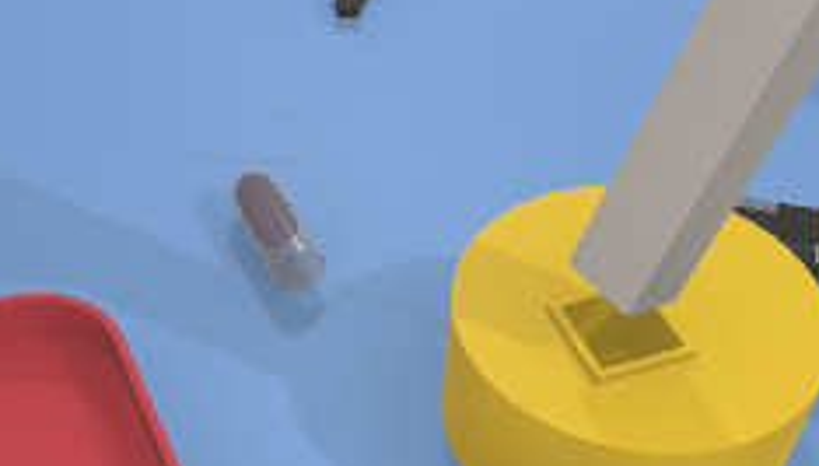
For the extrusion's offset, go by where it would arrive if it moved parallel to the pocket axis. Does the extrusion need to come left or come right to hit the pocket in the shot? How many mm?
Right, 2.4 mm
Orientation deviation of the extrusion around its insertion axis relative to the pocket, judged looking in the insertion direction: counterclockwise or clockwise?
counterclockwise
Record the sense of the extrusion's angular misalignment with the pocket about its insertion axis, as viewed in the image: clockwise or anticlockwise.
anticlockwise
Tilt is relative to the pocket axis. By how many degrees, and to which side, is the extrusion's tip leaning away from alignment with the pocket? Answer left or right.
14.5 degrees, left
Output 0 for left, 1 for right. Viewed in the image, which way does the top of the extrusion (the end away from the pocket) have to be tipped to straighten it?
0
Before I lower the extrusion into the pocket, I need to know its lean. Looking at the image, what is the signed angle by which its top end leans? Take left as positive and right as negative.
-14.5°
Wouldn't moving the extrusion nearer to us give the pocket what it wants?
Yes
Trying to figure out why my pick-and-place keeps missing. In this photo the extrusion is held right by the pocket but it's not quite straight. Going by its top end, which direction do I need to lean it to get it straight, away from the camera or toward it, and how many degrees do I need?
Toward the camera, 11.0°
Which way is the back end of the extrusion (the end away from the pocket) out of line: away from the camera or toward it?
Away from the camera
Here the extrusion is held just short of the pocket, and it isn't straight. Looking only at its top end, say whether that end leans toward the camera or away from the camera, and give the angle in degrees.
Away from the camera, 11.0°
